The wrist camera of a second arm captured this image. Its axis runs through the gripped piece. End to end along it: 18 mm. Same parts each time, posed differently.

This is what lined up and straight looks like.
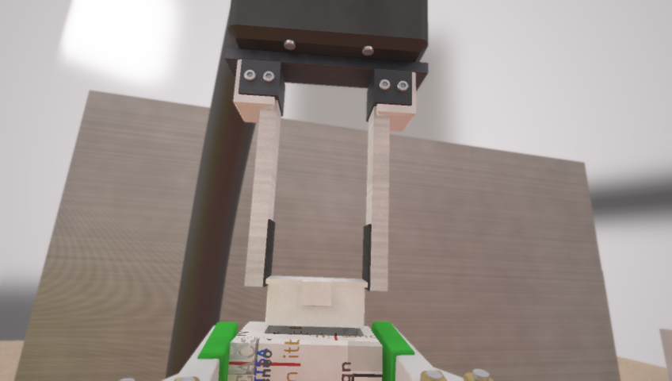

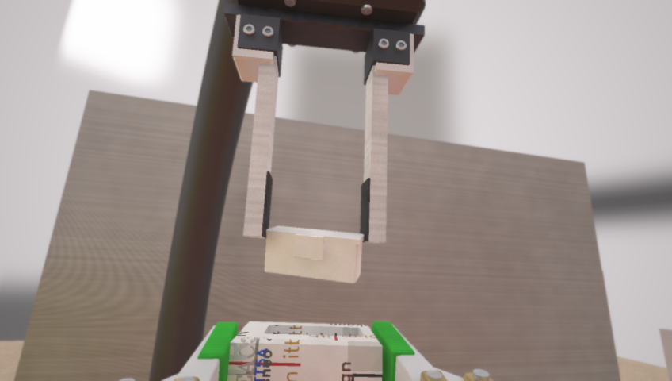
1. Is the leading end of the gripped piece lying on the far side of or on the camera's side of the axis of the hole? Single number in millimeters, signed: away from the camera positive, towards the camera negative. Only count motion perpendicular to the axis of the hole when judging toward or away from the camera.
1
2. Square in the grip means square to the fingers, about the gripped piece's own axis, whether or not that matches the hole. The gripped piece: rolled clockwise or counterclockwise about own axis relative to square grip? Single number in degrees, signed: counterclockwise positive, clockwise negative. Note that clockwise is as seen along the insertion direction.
-18
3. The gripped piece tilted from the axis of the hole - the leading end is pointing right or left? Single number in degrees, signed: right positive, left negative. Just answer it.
0
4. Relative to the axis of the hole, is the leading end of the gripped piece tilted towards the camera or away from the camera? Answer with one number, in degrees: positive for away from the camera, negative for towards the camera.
12
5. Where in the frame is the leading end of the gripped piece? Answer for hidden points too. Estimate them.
[313, 273]
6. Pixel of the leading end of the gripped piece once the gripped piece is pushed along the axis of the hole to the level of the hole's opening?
[310, 329]

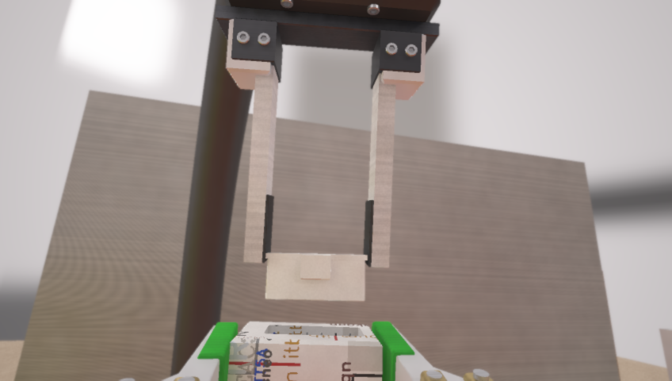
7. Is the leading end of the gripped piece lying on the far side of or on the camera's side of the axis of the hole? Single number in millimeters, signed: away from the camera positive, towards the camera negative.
-3
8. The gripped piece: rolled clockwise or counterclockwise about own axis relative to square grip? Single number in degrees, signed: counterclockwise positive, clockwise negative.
-4
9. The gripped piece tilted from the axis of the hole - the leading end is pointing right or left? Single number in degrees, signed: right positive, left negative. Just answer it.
1
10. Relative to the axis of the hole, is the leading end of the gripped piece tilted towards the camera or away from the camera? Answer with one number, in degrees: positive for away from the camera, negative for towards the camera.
0
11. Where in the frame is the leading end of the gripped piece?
[315, 297]
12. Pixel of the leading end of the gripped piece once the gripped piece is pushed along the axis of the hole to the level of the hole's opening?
[314, 332]

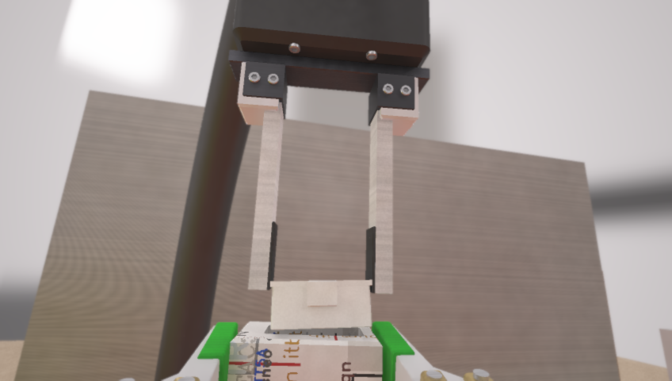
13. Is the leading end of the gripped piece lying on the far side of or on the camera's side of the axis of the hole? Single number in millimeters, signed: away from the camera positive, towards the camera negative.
-3
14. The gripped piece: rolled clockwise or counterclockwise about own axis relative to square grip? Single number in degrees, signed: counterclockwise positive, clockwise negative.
0
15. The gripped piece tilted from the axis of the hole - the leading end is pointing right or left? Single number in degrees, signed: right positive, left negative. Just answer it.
3
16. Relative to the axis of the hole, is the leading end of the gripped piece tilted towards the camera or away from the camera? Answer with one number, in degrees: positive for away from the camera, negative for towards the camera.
-9
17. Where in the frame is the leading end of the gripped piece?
[321, 327]
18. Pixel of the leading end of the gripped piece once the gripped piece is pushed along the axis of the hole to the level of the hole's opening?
[320, 332]

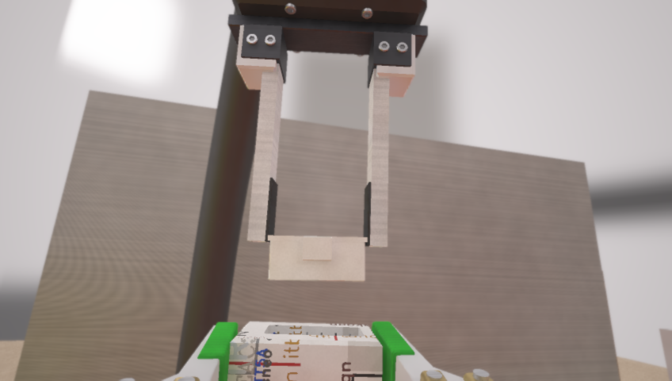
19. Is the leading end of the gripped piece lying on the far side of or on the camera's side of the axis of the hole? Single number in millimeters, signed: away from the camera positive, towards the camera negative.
0
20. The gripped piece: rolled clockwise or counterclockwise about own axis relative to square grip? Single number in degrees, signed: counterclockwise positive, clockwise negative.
0
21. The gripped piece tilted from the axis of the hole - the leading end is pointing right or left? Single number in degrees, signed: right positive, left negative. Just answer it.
1
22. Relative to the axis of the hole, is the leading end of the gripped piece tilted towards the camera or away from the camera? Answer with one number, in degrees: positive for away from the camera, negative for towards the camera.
2
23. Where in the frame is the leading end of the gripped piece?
[317, 278]
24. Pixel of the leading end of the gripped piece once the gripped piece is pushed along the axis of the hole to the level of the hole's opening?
[314, 330]
